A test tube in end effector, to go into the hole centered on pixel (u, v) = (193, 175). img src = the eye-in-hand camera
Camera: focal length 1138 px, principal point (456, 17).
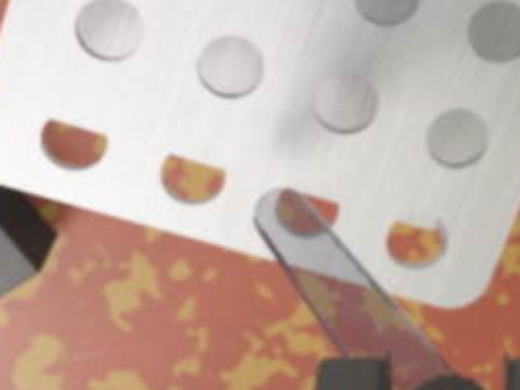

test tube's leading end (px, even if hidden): (280, 213)
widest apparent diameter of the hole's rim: 67 px
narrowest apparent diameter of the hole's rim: 60 px
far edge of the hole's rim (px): (188, 205)
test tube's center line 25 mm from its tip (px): (308, 250)
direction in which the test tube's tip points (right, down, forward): [-0.38, -0.16, 0.91]
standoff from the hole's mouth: 26 mm
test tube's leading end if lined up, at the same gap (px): (182, 218)
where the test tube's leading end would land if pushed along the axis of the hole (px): (282, 171)
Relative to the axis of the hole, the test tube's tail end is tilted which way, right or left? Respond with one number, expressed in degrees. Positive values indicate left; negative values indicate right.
-14.4
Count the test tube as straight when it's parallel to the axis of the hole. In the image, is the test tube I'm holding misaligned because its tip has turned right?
No
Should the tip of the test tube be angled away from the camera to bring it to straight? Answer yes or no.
no
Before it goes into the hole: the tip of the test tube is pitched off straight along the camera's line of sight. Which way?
Away from the lens
